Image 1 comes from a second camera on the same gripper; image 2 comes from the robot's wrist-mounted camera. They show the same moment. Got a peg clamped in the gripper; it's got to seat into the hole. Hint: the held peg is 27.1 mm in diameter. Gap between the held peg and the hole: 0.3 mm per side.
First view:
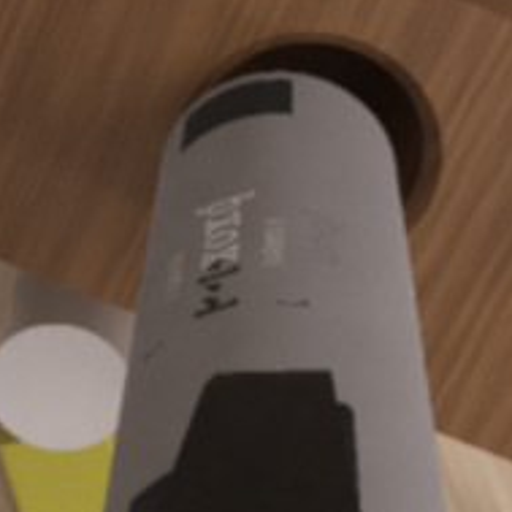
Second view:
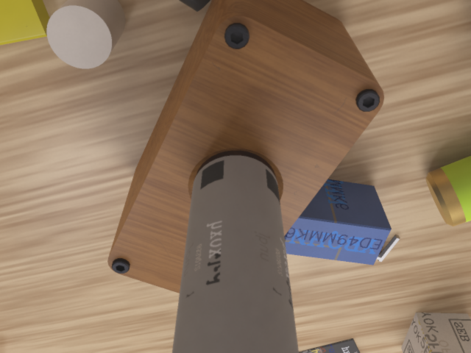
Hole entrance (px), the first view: (308, 156)
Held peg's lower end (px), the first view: (278, 181)
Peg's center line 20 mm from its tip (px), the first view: (277, 269)
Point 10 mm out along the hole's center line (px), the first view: (309, 195)
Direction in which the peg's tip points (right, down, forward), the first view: [0.02, -0.33, 0.94]
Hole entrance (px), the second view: (235, 188)
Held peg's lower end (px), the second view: (235, 191)
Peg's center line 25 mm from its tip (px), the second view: (235, 246)
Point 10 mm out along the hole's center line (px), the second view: (235, 207)
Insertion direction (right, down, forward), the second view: [0.00, -0.58, 0.81]
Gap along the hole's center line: 6.1 mm
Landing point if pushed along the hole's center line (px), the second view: (235, 179)
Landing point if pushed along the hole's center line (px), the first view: (278, 158)
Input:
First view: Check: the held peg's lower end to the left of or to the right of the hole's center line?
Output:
Left
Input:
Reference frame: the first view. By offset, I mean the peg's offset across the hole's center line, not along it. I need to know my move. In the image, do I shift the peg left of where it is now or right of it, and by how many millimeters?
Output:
Right of it, 3.6 mm
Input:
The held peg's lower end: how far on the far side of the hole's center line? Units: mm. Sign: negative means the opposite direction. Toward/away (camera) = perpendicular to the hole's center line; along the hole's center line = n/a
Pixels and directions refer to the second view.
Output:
-3.6
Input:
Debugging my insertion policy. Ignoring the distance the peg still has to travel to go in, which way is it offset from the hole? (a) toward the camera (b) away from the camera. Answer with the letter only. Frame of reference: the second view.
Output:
a
